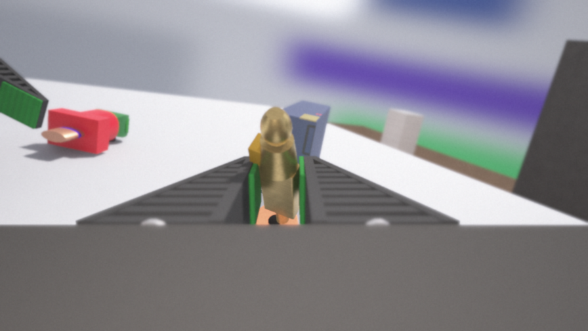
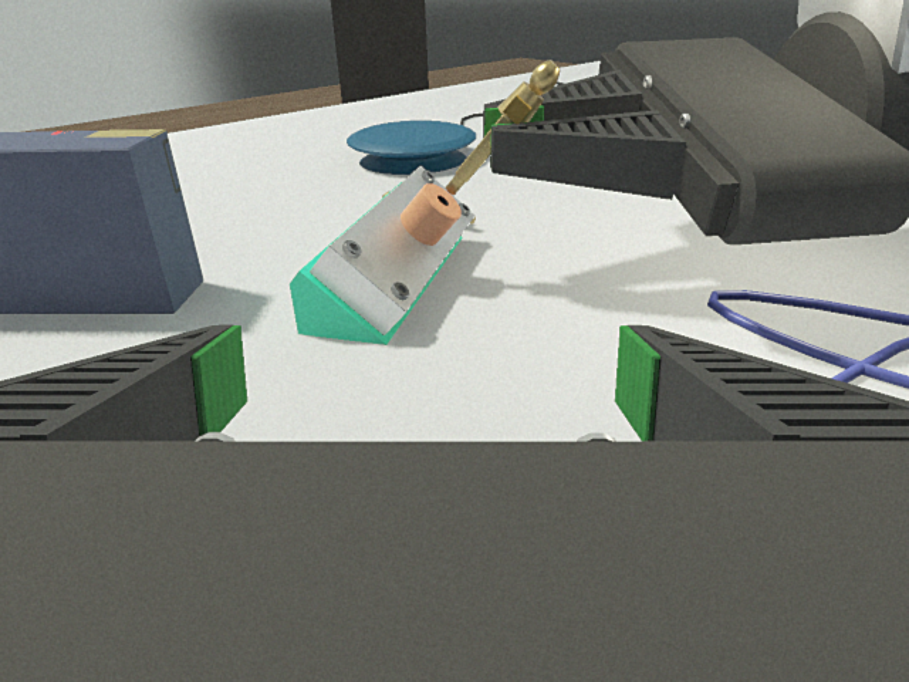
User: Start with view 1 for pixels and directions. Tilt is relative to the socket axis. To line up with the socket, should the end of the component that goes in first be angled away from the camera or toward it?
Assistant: toward
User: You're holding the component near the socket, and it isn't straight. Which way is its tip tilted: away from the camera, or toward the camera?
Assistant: away
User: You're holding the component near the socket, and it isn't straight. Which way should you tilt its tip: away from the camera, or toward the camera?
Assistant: toward
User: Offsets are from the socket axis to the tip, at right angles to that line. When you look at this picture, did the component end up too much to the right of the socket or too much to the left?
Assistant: right
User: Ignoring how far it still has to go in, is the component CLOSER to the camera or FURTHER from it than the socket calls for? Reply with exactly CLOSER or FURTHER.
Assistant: CLOSER
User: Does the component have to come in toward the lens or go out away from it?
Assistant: out
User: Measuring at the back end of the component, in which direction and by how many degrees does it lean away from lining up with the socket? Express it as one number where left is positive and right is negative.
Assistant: -5°
